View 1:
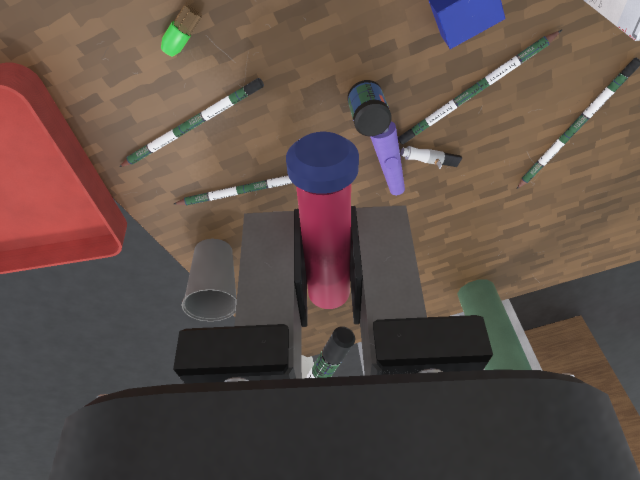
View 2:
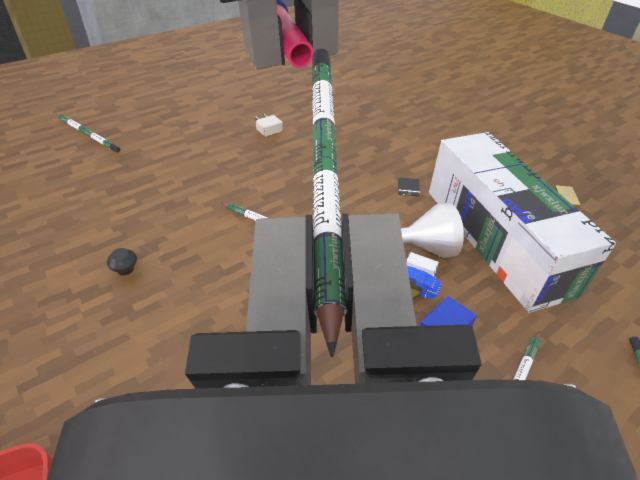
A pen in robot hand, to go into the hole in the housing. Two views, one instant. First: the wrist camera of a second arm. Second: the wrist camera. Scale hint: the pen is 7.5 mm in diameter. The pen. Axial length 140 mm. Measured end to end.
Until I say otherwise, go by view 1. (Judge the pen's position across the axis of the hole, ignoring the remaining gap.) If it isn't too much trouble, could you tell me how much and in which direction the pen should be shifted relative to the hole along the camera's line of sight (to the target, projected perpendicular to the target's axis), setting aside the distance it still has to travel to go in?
6 mm away from the camera
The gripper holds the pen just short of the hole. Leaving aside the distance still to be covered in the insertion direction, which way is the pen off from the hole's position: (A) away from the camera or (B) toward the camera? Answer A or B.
B
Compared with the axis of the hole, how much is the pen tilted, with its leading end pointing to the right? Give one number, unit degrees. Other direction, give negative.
17.5
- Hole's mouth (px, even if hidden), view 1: (328, 291)
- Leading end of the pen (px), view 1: (345, 335)
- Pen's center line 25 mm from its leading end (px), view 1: (323, 368)
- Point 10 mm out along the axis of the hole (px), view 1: (329, 308)
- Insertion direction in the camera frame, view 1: [-0.04, -0.64, -0.77]
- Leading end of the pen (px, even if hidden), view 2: (321, 56)
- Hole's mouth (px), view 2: (300, 54)
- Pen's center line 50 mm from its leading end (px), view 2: (323, 122)
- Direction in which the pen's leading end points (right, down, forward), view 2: [-0.01, -0.73, 0.68]
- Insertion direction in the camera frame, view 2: [-0.32, -0.69, 0.65]
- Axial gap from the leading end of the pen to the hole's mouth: 17 mm
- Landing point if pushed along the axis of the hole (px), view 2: (309, 40)
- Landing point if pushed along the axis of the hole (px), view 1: (344, 307)
